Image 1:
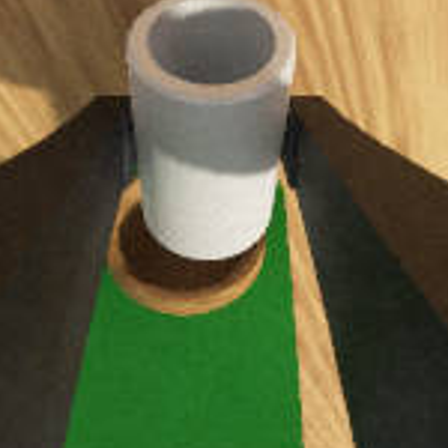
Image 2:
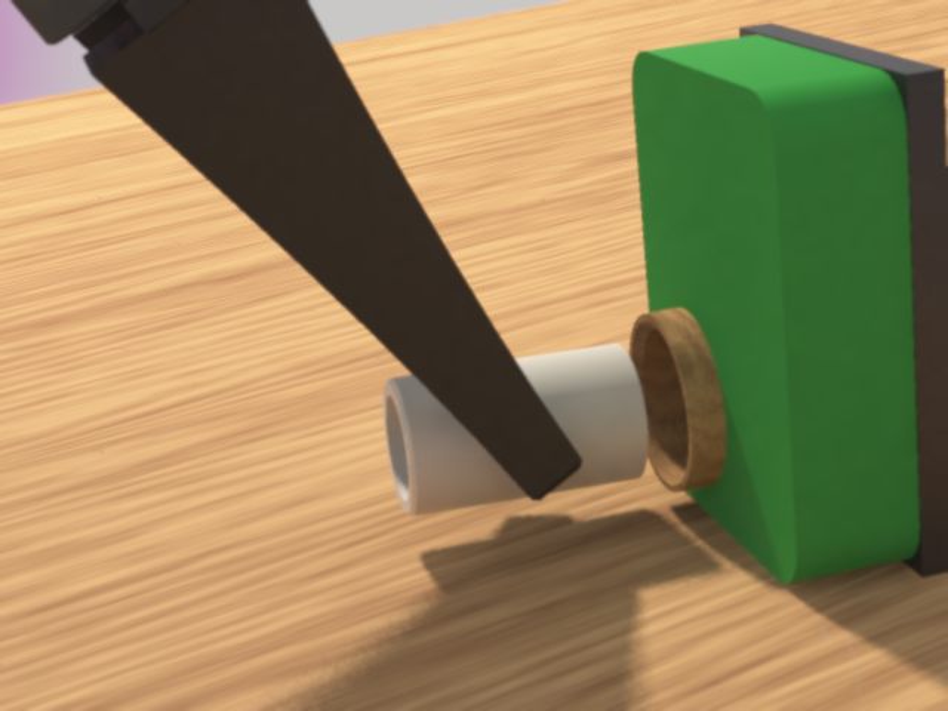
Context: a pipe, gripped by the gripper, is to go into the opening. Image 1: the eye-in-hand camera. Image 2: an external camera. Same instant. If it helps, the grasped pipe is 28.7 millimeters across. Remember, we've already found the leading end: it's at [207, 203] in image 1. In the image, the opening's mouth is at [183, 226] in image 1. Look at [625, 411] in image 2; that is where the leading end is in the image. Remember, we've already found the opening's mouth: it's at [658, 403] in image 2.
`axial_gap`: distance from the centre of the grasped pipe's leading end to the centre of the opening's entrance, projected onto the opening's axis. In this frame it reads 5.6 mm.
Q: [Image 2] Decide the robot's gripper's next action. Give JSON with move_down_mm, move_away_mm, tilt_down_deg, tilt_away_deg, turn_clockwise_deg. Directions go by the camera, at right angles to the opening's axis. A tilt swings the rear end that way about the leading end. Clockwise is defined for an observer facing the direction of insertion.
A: {"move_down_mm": -0.4, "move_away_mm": -5.8, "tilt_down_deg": 1, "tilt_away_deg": 0, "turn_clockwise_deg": 0}

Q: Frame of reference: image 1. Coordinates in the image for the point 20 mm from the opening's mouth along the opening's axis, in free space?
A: [181, 172]

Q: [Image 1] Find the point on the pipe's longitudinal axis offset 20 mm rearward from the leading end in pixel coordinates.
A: [208, 147]

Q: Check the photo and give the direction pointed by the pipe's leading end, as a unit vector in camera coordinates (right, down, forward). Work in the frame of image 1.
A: [-0.02, 0.72, 0.69]

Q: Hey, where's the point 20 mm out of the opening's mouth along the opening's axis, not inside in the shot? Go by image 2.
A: [566, 420]

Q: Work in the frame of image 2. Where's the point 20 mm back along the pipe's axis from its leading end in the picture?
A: [533, 426]

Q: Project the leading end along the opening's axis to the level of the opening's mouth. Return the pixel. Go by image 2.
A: [651, 406]

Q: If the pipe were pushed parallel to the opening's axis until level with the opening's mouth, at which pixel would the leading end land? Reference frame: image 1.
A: [207, 217]

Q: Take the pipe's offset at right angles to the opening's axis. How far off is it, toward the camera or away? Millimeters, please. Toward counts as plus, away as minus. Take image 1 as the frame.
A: -2 mm

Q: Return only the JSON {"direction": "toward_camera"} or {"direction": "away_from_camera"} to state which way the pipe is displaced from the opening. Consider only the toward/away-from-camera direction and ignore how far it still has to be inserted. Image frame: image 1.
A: {"direction": "away_from_camera"}

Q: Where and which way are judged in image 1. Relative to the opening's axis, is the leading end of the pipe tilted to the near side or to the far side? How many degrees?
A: Far side, 1°
